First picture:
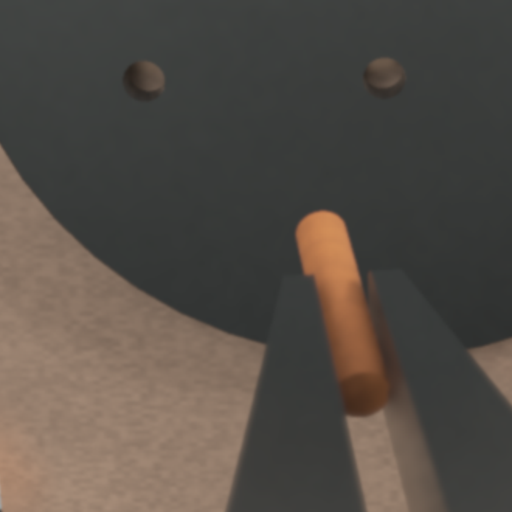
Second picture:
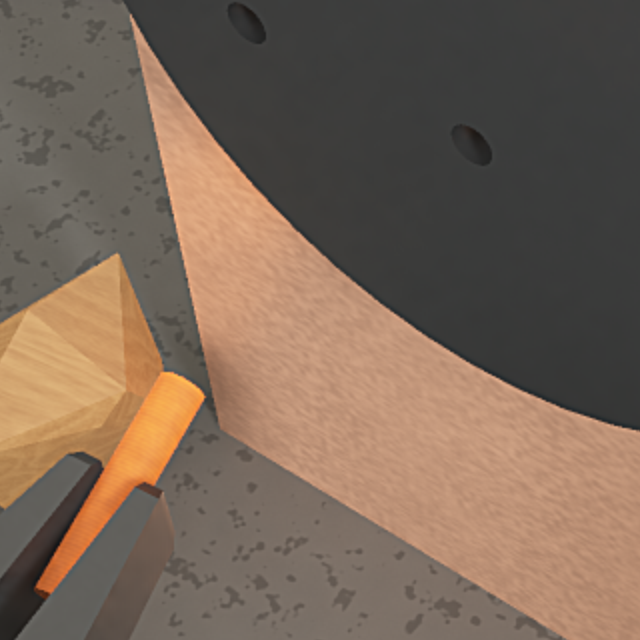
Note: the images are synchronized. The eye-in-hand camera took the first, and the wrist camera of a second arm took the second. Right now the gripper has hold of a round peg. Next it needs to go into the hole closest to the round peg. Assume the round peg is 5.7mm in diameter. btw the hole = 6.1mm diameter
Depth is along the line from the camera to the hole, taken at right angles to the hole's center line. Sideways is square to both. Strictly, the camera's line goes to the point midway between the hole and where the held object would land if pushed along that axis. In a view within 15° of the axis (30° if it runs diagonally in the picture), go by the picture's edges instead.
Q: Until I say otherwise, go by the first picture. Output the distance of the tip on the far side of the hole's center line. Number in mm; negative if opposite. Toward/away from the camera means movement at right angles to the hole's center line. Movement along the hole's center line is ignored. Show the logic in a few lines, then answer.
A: The first picture: tip at (320, 232), hole at (384, 78)
The second picture: tip at (182, 385), hole at (471, 145)
Let g be the gap along the axis, d the offset away from the first picture's camera, and s the offset to the right in the first picture
s ≈ -9.0 mm
In the first picture it looks 16.5 mm out along the axis: 0.29 g + 0.96 d + 0.08 s = 16.5
In the second picture it looks 42.7 mm out along the axis: 0.84 g + 0.47 d - 0.28 s = 42.7
Solving: g = 45.5 mm, d = 4.2 mm
So: 4.2

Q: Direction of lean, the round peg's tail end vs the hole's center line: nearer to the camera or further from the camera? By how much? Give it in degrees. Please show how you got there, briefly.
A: If it were straight, the round peg would be seen about 23° from end-on
It's seen about 34° from end-on
Its tail end leans 34 - 23 = 11° further from the camera, so its tip points nearer to the camera
So: further, 11°

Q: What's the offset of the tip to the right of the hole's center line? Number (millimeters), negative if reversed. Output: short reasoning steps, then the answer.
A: Tip at (320, 232), hole at (384, 78)
Gap along the axis ≈ 45.5 mm
Pushed straight in, it lands at (323, 110)
Its miss has a component of 62.7 px to the left
Scale that way ≈ 6.96 px/mm
Offset = 62.7 / 6.96 = 9.0 mm
So: -9.0
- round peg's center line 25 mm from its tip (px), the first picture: (355, 368)
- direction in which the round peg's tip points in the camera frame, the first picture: [-0.12, -0.54, 0.83]
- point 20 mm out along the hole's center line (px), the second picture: (373, 251)
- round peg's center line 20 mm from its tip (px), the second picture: (97, 532)
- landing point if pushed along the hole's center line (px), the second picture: (414, 140)
